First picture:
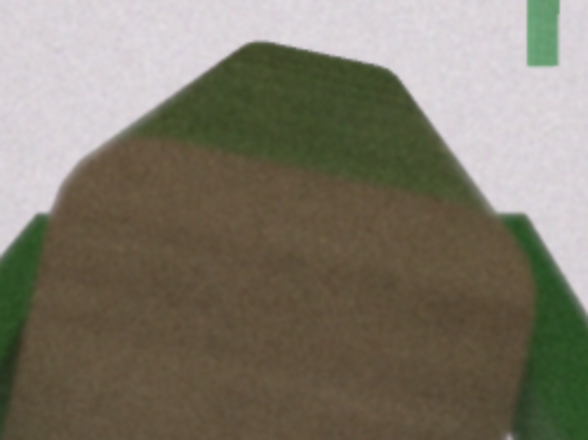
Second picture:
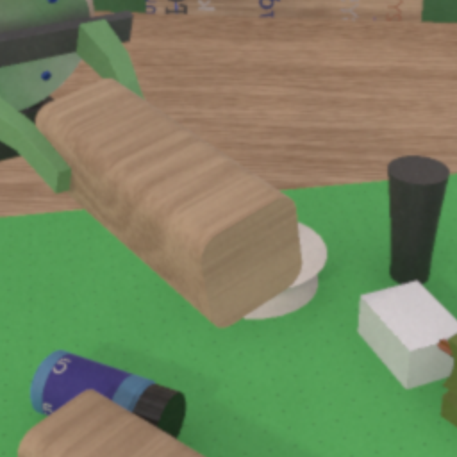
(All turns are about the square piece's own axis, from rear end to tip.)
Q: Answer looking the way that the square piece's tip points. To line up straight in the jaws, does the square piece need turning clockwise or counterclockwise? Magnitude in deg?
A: 12 degrees counterclockwise

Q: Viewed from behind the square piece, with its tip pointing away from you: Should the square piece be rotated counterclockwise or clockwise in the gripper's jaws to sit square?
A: counterclockwise

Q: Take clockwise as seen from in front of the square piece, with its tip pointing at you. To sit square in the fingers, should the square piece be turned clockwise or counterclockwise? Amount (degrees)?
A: 12 degrees clockwise

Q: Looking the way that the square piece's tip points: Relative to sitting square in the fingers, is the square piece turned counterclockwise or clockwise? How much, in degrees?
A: 12 degrees clockwise
